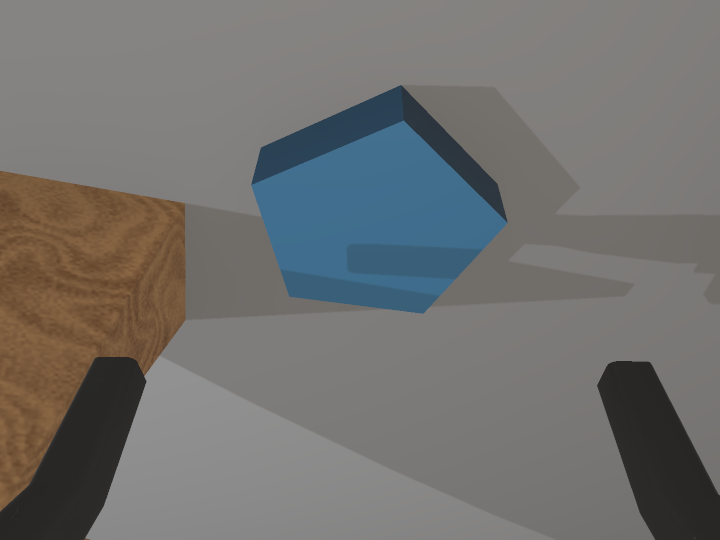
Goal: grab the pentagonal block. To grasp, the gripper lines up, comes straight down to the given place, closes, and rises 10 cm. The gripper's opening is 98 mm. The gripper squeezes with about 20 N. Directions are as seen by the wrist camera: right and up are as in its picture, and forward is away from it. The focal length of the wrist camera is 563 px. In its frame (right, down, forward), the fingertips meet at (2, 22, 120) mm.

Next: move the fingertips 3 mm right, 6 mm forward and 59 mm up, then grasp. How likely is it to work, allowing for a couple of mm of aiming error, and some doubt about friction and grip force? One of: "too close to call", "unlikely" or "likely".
unlikely

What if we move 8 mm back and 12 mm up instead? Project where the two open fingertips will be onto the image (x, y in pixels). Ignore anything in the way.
(127, 320) and (622, 324)

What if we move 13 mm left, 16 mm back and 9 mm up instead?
(41, 337) and (568, 341)
